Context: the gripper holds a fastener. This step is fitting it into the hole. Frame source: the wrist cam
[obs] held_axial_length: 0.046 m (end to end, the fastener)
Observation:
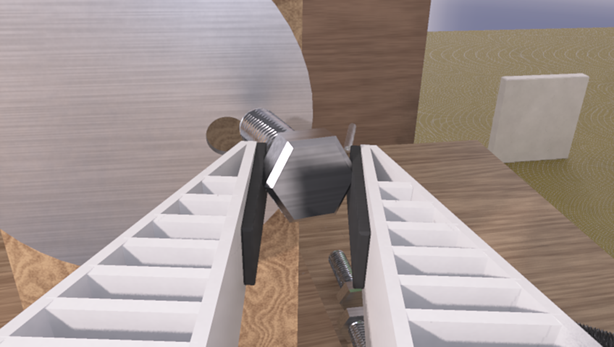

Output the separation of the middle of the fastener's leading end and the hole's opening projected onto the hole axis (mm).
12
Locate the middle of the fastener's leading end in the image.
[258, 127]
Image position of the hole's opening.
[227, 136]
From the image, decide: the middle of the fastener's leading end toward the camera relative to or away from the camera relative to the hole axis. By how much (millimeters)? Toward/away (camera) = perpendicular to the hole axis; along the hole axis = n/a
7 mm toward
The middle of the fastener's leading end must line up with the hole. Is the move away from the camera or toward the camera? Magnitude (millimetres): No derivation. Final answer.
7 mm away
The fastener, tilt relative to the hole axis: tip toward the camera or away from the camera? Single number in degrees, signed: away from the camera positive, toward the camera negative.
6
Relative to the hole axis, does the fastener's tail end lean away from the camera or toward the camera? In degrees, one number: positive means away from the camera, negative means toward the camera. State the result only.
-6
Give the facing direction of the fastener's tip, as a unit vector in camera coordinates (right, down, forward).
[-0.34, -0.33, 0.88]
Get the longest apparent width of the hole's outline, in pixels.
43
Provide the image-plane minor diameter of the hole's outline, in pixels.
39
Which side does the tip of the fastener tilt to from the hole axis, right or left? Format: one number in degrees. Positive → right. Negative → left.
-11
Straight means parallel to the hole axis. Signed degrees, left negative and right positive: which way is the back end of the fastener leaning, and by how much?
+11°
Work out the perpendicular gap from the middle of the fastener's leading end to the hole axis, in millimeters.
12
